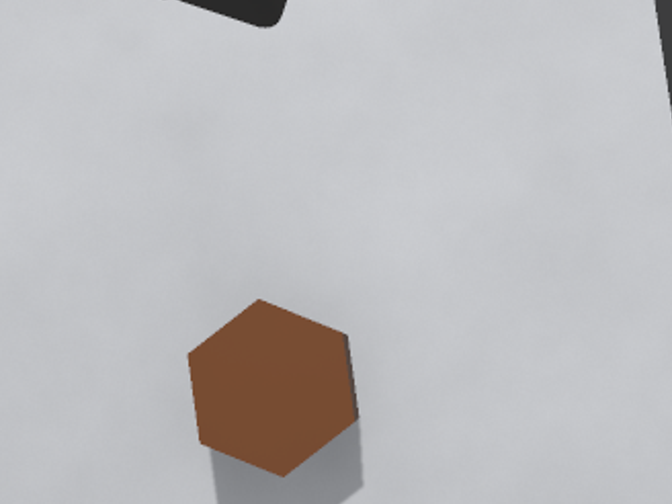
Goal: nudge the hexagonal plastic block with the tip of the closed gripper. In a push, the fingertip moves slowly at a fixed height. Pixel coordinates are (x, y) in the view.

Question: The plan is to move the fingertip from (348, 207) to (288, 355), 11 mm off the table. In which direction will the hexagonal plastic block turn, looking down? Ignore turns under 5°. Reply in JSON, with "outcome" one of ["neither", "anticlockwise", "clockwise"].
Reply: {"outcome": "neither"}
